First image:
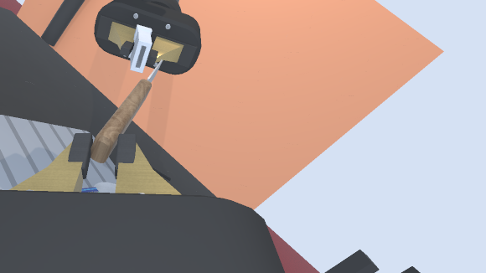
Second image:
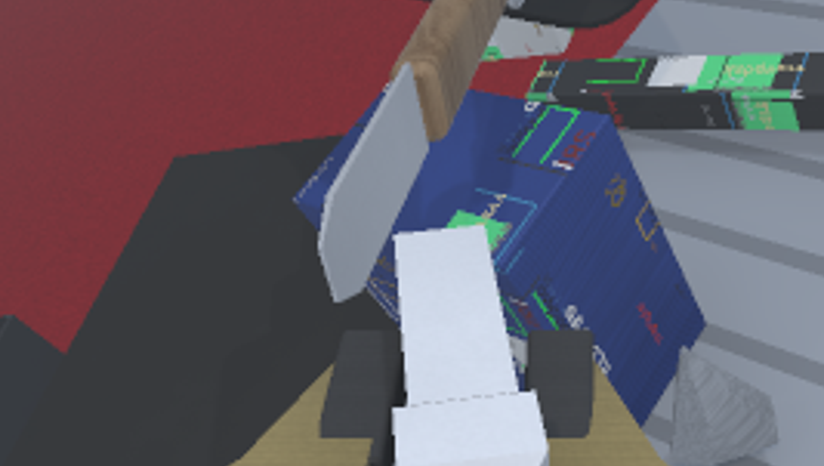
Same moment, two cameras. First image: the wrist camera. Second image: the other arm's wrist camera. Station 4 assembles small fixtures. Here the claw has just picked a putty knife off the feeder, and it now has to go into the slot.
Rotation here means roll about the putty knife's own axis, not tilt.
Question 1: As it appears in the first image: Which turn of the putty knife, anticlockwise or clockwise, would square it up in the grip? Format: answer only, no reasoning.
anticlockwise
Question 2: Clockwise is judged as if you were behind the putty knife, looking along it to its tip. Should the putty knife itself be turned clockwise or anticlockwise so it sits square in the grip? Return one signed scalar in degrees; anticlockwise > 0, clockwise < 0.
22
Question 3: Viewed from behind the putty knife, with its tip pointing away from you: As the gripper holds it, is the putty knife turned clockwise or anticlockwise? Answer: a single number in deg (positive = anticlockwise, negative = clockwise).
-22
